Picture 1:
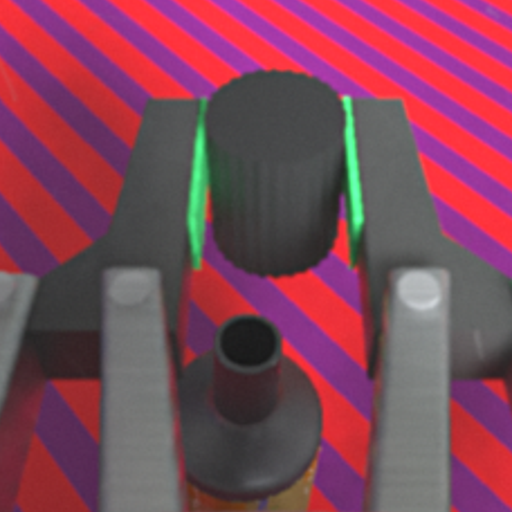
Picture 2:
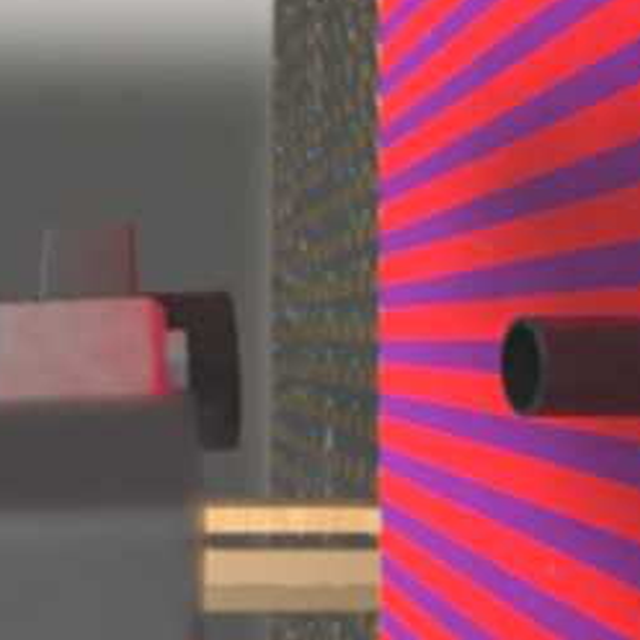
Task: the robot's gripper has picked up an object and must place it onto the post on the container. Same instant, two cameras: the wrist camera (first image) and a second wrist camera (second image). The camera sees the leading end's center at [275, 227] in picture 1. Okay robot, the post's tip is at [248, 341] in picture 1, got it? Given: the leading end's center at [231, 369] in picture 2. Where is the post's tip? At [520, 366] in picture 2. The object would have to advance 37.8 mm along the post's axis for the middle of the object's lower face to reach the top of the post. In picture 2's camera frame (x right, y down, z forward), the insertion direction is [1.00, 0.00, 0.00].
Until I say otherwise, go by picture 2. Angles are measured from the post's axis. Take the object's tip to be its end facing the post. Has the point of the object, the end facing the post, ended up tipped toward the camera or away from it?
Toward the camera
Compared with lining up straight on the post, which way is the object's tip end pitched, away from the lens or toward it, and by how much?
Toward the lens, 2°
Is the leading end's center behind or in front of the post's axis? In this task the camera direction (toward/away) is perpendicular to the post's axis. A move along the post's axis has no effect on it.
in front
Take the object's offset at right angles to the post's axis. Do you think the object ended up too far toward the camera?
Yes
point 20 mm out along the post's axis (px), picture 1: [253, 277]
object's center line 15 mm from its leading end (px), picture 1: [275, 159]
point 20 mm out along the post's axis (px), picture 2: [365, 365]
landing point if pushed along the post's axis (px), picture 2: [537, 370]
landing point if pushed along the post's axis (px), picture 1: [262, 359]
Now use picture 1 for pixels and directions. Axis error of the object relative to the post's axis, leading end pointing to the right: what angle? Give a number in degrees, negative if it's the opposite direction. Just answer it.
4
